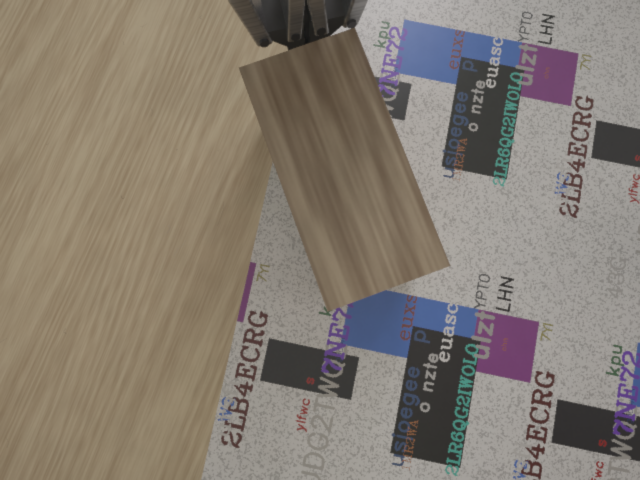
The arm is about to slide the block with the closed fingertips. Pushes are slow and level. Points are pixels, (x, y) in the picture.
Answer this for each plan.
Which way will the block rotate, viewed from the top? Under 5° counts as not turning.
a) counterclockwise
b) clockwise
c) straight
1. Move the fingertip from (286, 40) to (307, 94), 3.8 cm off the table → c
